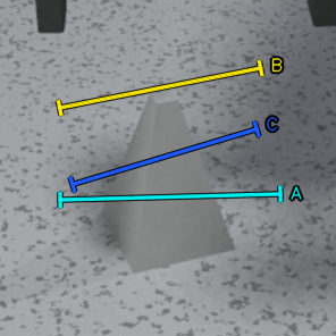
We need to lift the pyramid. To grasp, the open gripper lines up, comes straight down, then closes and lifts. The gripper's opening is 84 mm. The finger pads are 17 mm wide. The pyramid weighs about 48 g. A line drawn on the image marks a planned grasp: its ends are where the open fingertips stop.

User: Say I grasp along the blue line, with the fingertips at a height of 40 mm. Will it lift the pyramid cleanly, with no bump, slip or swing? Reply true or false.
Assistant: true
